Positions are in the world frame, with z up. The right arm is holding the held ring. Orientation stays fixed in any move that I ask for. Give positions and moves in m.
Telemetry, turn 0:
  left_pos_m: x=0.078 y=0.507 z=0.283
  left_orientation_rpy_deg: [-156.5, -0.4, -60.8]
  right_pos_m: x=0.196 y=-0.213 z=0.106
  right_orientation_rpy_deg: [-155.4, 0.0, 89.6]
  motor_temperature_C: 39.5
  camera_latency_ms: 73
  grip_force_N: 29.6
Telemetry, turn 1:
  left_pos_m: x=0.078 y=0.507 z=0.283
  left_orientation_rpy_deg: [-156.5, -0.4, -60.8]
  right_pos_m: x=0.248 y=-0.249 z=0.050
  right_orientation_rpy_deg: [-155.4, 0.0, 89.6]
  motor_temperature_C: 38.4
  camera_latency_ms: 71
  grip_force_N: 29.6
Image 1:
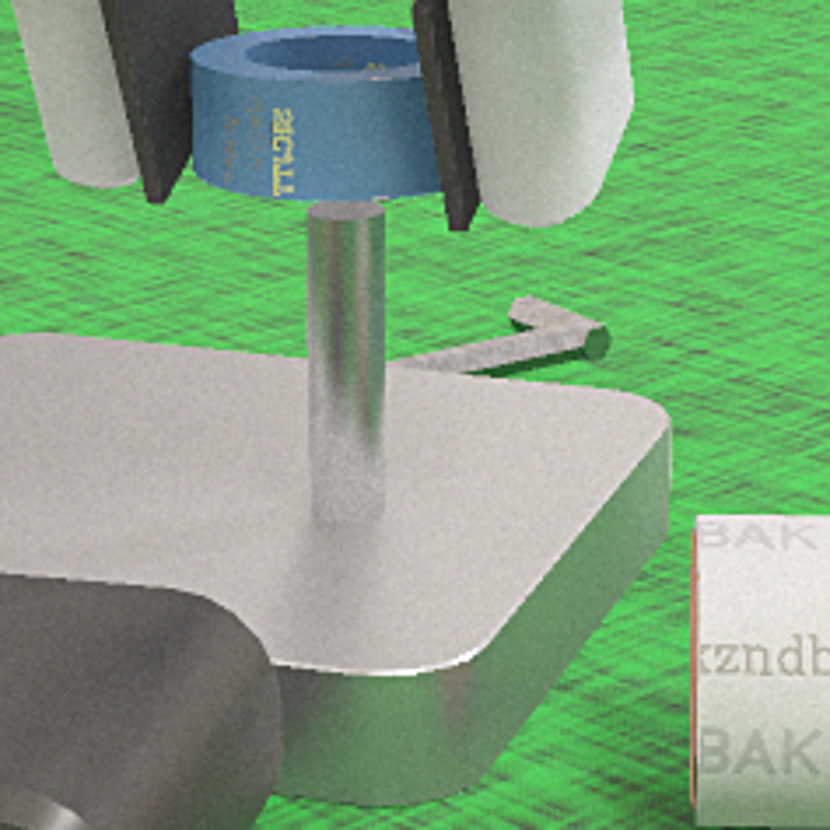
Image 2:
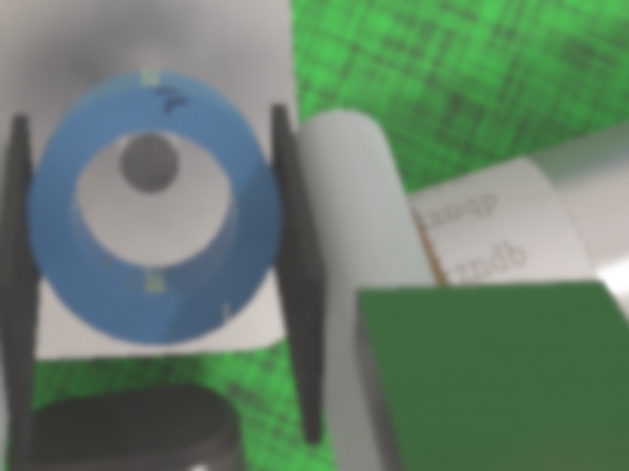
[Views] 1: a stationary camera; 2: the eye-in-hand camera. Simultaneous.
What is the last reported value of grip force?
29.6 N

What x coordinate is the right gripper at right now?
0.248

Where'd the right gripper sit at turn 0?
x=0.196 y=-0.213 z=0.106

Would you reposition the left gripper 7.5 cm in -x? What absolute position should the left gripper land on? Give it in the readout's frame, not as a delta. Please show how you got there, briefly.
Now at x=0.078 y=0.507 z=0.283
Move by x=-0.075 y=0.000 z=0.000
x: 0.078 - 0.075 = 0.003
y: 0.507 + 0.000 = 0.507
z: 0.283 + 0.000 = 0.283
Final answer: x=0.003 y=0.507 z=0.283
